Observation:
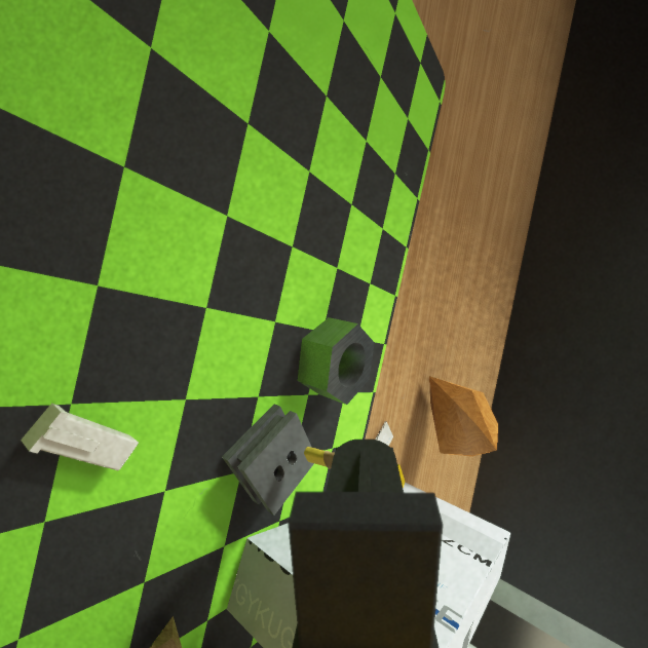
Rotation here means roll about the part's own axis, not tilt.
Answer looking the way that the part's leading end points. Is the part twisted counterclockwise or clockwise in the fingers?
Counterclockwise
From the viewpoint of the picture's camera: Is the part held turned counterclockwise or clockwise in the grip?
Counterclockwise
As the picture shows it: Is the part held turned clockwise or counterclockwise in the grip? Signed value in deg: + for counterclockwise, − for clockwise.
+20.6
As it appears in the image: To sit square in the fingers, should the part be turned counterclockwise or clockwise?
Clockwise
